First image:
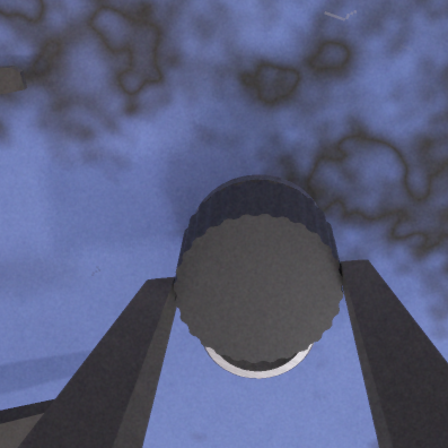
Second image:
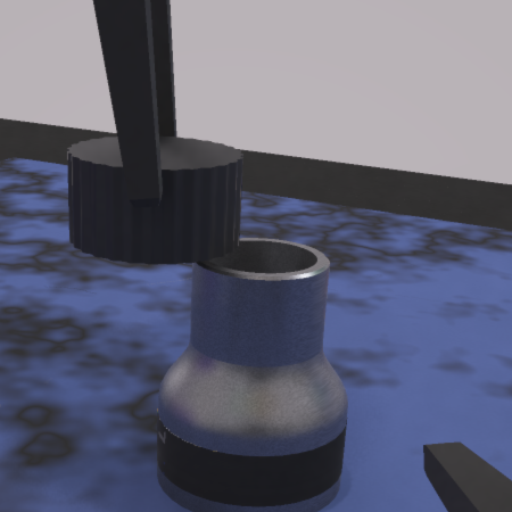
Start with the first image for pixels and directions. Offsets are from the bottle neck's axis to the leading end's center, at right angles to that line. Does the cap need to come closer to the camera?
No.
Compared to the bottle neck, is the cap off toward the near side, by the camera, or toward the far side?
Toward the near side, 20.8 mm.
